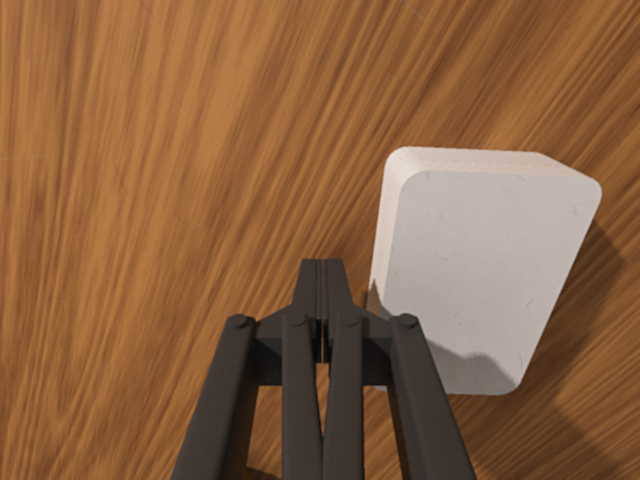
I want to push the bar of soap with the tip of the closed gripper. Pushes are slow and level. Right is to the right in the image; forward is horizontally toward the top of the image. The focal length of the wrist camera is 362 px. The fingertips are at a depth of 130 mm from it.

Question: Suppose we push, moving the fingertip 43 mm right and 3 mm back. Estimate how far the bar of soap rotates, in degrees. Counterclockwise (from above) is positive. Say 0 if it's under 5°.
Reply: 0

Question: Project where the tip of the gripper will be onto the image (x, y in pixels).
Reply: (439, 286)

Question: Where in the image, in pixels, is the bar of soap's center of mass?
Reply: (455, 280)
